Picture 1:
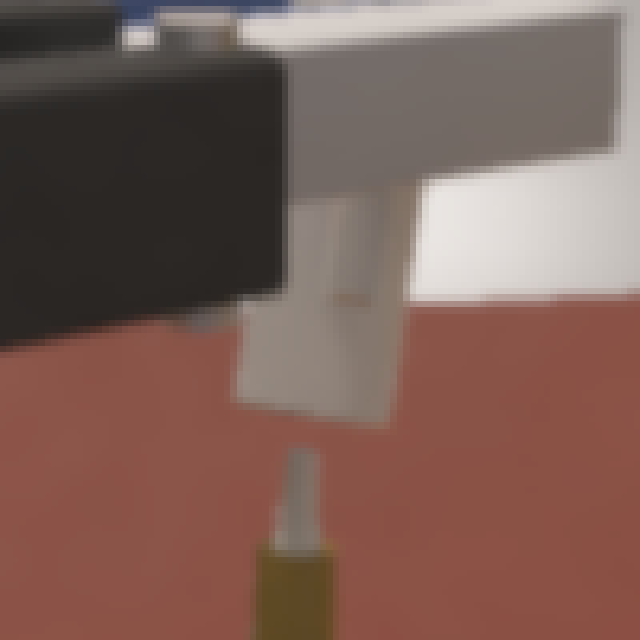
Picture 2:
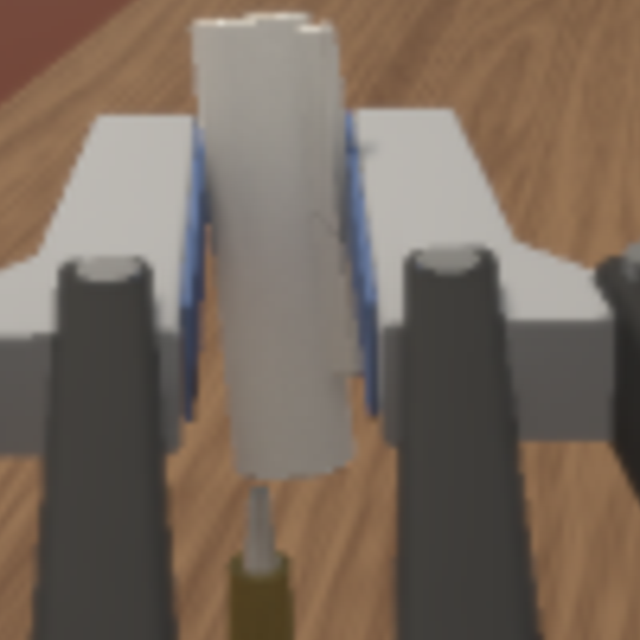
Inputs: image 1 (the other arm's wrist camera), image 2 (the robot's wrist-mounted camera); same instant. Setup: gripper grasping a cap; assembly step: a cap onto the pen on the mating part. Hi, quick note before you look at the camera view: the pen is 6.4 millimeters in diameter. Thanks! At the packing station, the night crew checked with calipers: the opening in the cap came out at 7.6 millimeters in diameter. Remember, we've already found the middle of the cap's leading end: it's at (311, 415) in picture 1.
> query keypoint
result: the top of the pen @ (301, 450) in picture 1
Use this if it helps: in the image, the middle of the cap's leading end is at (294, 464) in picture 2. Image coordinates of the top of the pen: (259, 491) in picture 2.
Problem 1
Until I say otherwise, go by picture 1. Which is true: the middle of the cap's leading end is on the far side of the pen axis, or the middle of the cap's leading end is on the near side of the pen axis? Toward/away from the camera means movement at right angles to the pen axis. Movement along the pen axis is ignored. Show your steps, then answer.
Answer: Picture 1: bottom at (311, 415), pen at (301, 450)
Picture 2: bottom at (294, 464), pen at (259, 491)
Let g be the gap along the axis, d the offset away from picture 1's camera, and s the offset to the right in picture 1
s ≈ 0.6 mm
In picture 1 it looks 2.4 mm out along the axis: 0.97 g + 0.25 d = 2.4
In picture 2 it looks 3.2 mm across the axis (right is positive): -0.78 d + 0.63 s = 3.2
Solving: g = 3.4 mm, d = -3.6 mm
So: near side
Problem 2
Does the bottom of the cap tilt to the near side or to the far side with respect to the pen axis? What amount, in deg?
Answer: 12 degrees to the near side
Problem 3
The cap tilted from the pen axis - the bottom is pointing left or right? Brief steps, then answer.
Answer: Bottom at (311, 415)
20 mm back along its center line: (355, 123)
If it were straight, that would be at (324, 123)
The difference has a component of 30.9 px right
At about 14.81 px/mm, that's 30.9 / 14.81 = 2.1 mm
Its top leans asin(2.1 / 20) = 6° that way, so its bottom points left
So: left
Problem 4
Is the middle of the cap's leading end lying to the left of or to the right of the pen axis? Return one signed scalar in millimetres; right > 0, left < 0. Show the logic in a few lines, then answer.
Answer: Bottom at (311, 415), pen at (301, 450)
Gap along the axis ≈ 3.4 mm
Pushed straight on, it lands at (309, 463)
Its miss has a component of 8.4 px right
Scale that way ≈ 14.23 px/mm
Offset = 8.4 / 14.23 = 0.6 mm
So: +0.6
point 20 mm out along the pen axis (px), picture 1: (313, 165)
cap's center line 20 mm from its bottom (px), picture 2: (272, 240)
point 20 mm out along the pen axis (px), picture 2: (257, 281)
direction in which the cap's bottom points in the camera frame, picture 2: [0.10, 0.99, -0.04]
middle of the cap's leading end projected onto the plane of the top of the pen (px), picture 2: (295, 500)
